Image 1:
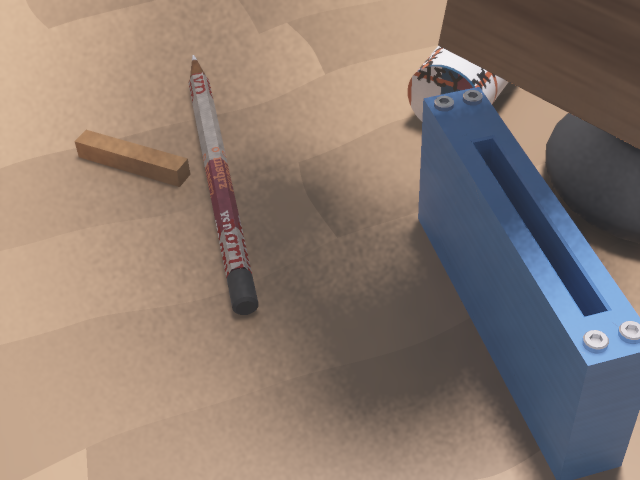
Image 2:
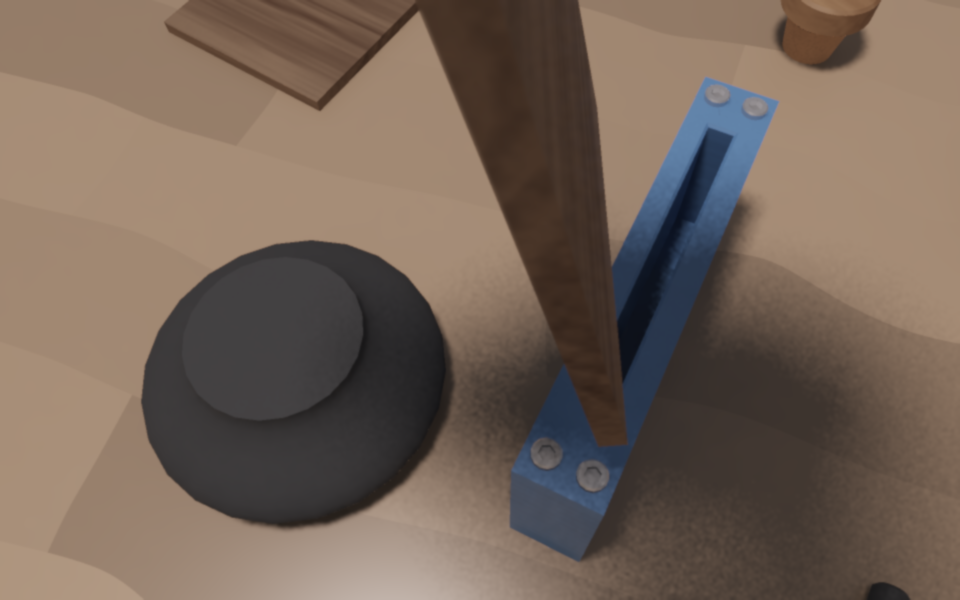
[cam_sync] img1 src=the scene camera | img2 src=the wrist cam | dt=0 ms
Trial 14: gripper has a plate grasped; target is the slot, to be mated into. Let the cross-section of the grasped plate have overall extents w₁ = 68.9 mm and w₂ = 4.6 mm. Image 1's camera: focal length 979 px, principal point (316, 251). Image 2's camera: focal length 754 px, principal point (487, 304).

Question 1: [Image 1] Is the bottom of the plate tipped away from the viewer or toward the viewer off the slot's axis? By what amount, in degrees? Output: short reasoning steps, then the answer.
If it were straight, the plate would be seen about 55° from end-on
It's seen about 66° from end-on
Its back end leans 66 - 55 = 11° away from the viewer, so its bottom points toward the viewer
=> toward, 11°

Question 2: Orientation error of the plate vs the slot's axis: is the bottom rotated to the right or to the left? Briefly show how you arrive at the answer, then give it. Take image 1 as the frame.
Bottom at (538, 93)
20 mm back along its center line: (558, 23)
If it were straight, that would be at (548, 28)
The difference has a component of 9.4 px to the right
At about 4.0 px/mm, that's 9.4 / 4.0 = 2.4 mm
Its back end leans asin(2.4 / 20) = 7° that way, so its bottom points to the left
=> left

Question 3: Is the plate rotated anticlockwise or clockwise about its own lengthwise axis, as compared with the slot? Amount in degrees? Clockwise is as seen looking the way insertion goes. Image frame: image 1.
anticlockwise, 27°

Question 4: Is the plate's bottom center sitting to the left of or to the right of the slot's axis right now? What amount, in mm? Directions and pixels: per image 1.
left, 3.8 mm

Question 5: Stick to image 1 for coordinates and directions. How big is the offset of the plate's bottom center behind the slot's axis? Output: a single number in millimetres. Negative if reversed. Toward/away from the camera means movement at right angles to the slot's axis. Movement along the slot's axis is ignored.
+25.0
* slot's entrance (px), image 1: (534, 217)
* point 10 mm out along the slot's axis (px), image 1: (539, 189)
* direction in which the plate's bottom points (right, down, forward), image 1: [-0.12, 0.80, 0.58]
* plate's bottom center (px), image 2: (597, 258)
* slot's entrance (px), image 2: (669, 244)
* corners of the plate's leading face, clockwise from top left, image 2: (574, 112), (597, 108), (627, 445), (598, 447)
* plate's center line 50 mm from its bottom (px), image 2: (549, 52)
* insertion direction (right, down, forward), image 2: [0.02, 0.47, 0.88]
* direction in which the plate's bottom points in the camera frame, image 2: [0.24, 0.45, 0.86]
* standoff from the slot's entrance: 22.1 mm
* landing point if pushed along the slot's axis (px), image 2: (586, 314)
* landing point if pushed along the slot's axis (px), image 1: (529, 156)
